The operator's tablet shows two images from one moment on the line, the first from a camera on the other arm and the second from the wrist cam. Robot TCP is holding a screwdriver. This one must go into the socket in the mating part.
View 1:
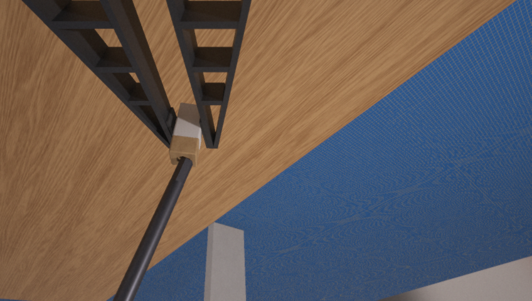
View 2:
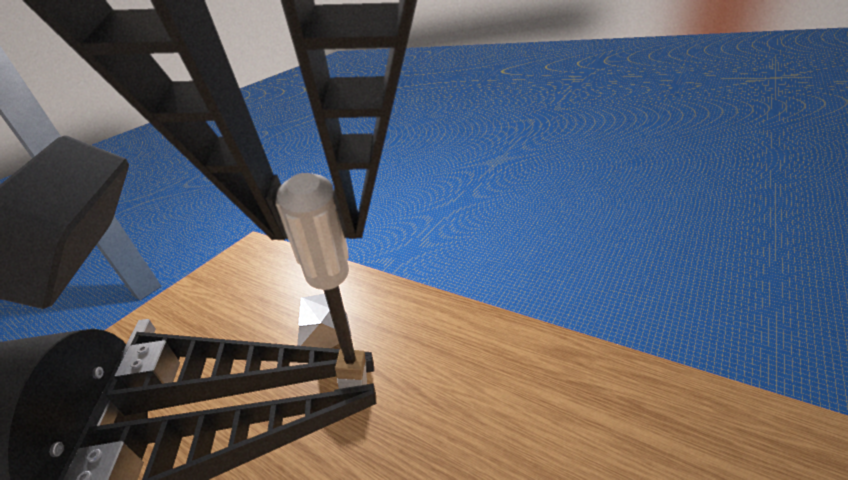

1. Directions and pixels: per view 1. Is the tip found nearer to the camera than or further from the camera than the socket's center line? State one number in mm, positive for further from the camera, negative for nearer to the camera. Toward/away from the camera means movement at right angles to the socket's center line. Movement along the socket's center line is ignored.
-0.9
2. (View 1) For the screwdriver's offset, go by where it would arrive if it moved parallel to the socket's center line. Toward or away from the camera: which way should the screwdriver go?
Away from the camera
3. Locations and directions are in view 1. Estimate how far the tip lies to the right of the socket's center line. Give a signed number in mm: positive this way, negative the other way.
1.4
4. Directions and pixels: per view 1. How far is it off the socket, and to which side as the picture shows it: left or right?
1.4 mm to the right
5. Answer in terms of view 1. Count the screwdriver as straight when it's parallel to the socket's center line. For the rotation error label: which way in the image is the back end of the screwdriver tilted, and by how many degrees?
Left, 12°
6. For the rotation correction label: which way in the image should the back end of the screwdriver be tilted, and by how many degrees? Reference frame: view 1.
Right, 12°
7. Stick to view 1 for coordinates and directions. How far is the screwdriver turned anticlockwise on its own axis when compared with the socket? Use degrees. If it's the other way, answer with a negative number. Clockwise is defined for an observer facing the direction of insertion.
4
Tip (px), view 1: [187, 160]
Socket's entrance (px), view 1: [183, 159]
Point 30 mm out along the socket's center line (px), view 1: [167, 239]
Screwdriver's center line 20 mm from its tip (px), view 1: [165, 208]
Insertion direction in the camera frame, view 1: [0.01, -0.85, 0.53]
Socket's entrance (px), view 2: [350, 359]
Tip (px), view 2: [349, 355]
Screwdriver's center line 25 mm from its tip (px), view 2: [341, 327]
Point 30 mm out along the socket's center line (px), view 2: [344, 311]
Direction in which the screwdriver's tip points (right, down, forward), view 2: [-0.03, 0.63, 0.77]
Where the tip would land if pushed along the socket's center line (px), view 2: [349, 355]
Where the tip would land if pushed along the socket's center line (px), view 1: [187, 159]
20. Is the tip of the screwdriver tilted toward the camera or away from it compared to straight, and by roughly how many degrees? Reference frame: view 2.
Away from the camera, 12°
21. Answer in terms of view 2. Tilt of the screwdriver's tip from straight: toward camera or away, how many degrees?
Away, 12°
